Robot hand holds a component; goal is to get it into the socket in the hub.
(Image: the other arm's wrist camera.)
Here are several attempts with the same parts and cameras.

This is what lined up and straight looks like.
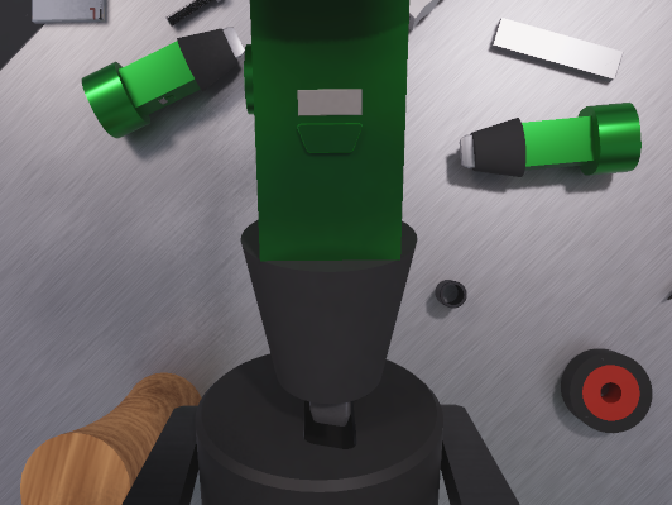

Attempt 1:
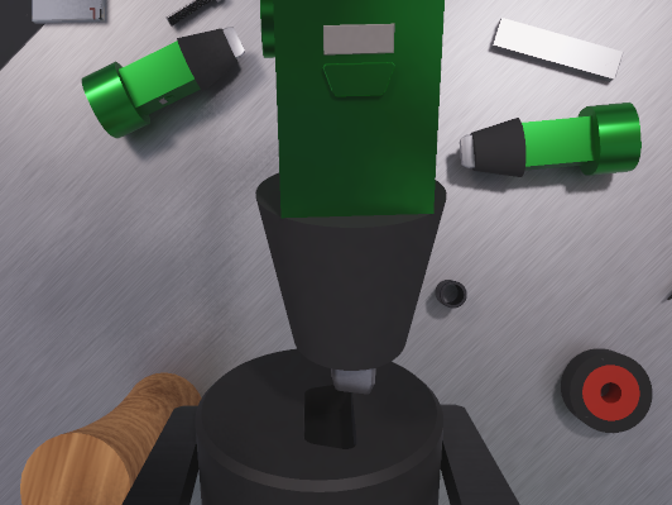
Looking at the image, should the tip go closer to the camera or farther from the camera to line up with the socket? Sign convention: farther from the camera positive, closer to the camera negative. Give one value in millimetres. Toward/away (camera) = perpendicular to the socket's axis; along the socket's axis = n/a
3
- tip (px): (349, 368)

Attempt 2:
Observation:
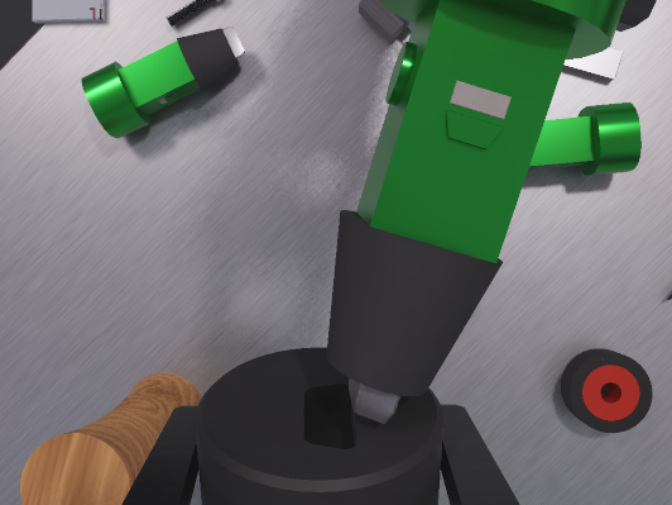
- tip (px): (365, 403)

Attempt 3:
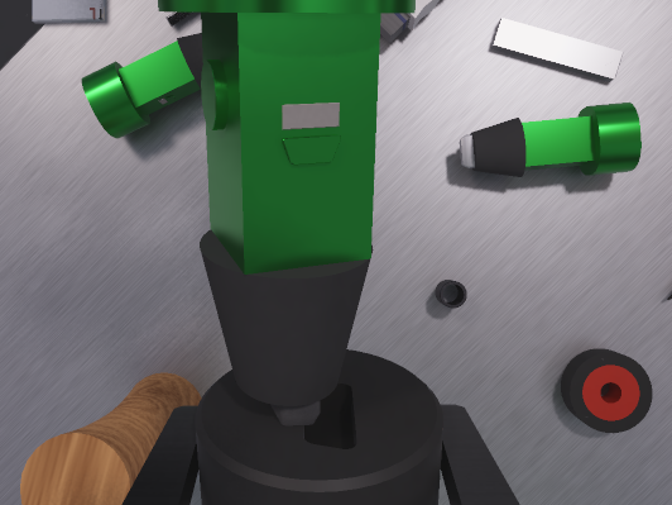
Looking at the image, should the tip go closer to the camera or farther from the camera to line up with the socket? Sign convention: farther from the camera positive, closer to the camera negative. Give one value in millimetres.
-3
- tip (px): (286, 404)

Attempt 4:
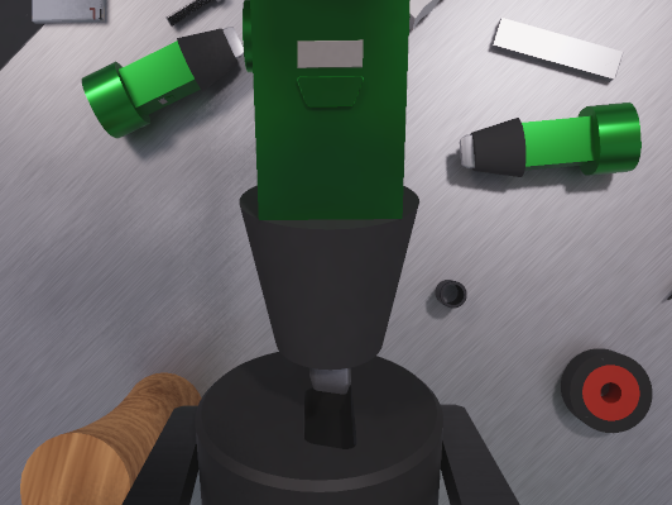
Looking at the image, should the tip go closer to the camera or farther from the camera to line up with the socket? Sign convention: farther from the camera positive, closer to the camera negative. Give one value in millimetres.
0
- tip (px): (329, 371)

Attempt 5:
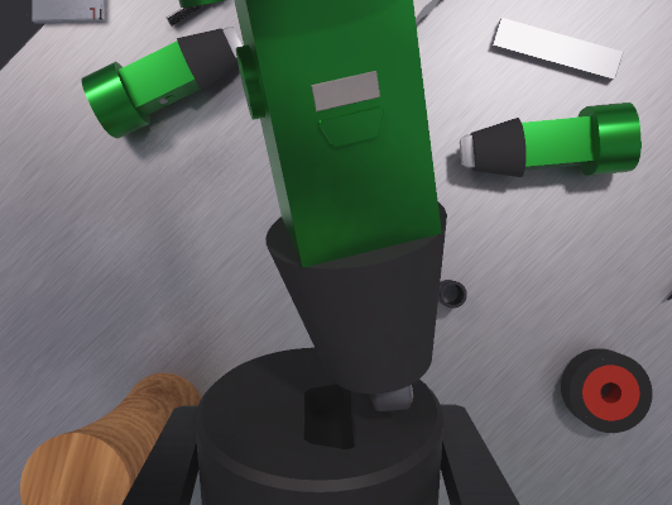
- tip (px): (382, 387)

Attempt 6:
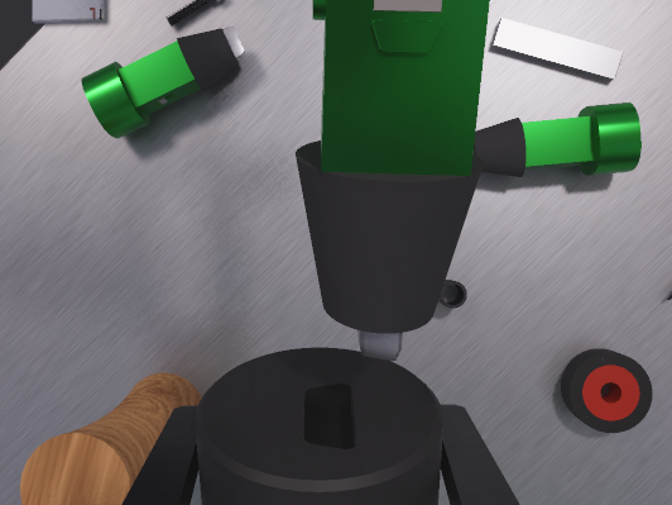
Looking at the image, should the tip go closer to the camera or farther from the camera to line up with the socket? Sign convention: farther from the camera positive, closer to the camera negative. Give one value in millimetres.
1
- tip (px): (375, 338)
